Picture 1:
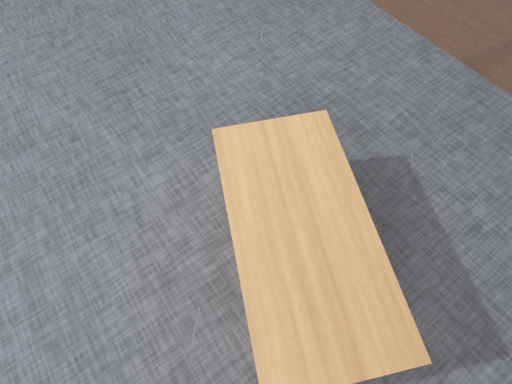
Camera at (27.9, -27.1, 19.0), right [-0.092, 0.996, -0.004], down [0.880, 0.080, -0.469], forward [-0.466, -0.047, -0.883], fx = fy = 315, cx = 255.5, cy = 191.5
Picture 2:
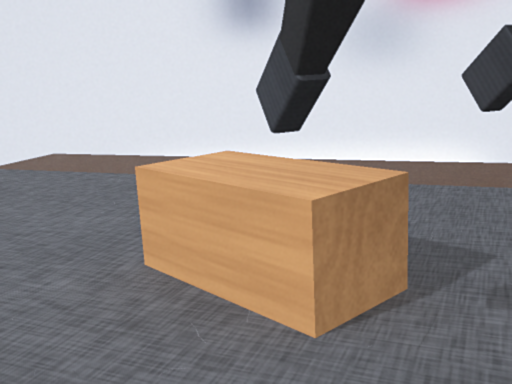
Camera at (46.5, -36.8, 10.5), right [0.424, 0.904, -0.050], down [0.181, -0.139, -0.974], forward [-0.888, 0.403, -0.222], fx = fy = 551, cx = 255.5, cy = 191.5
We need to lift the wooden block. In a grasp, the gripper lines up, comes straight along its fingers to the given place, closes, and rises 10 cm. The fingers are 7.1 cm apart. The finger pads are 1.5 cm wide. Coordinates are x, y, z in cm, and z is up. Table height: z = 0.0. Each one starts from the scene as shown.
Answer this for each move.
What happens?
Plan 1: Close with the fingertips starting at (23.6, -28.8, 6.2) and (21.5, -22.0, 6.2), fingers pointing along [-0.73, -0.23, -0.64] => It slips out as the fingers close.
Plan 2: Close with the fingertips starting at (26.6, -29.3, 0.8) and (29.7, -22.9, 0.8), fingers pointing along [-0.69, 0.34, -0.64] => It slips out as the fingers close.
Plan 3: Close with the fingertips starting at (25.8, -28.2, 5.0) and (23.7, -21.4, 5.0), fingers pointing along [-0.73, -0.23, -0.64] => It's held firmly, and lifts cleanly.
